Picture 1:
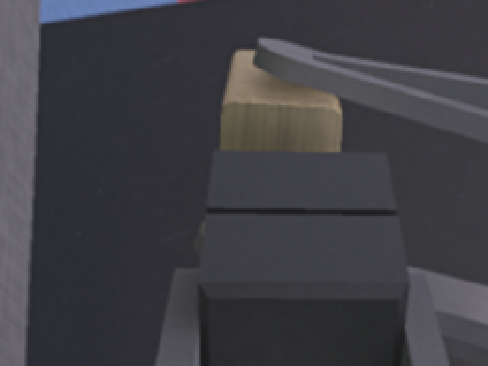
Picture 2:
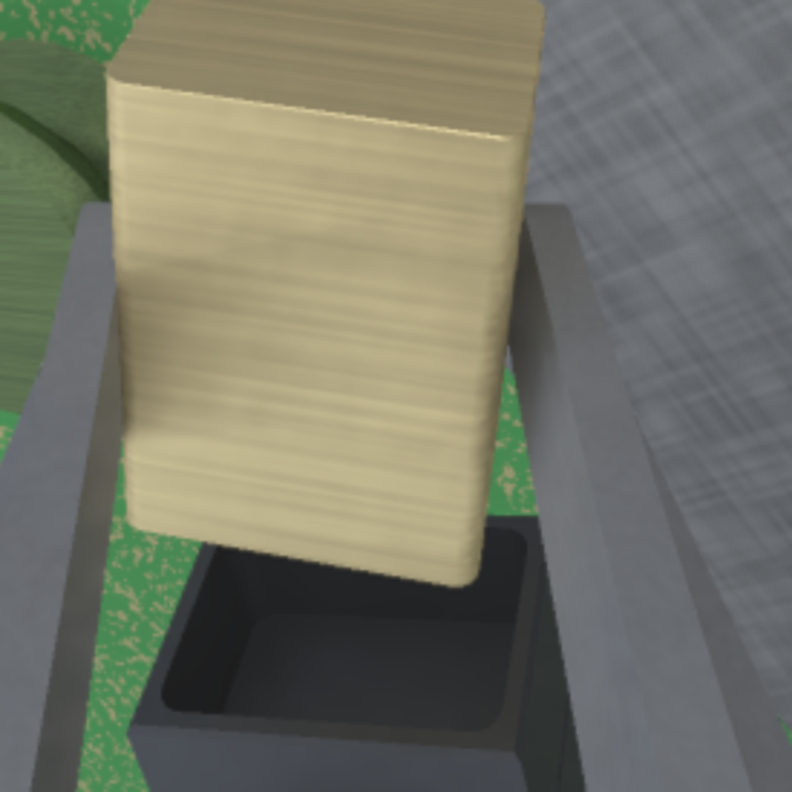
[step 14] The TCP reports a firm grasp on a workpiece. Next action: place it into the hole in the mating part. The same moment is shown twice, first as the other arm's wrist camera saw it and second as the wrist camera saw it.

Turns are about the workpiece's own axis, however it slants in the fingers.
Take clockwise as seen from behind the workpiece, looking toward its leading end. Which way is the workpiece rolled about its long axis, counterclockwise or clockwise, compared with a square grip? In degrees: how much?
Clockwise, 13°
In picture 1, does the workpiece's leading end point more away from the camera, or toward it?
Toward
